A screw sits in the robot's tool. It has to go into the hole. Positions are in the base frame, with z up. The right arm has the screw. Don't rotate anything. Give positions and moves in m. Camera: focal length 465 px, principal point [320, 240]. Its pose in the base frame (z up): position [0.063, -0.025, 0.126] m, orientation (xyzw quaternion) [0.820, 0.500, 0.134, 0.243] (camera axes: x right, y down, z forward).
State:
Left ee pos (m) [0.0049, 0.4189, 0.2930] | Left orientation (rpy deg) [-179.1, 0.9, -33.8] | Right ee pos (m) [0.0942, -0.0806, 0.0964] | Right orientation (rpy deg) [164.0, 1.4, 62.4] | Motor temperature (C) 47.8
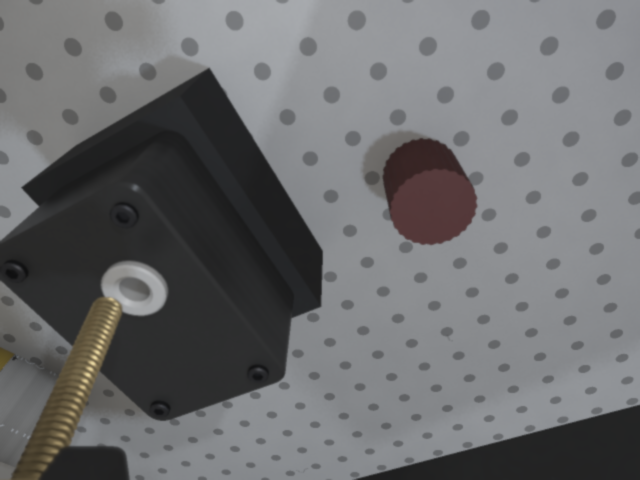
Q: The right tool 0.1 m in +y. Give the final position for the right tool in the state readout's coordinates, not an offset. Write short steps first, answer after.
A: Now at [0.0942, -0.0806, 0.0964]
Move by [0.0000, 0.1000, 0.0000]
x: 0.0942 + 0.0000 = 0.0942
y: -0.0806 + 0.1000 = 0.0194
z: 0.0964 + 0.0000 = 0.0964
Answer: [0.0942, 0.0194, 0.0964]
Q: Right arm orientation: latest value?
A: [164.0, 1.4, 62.4]
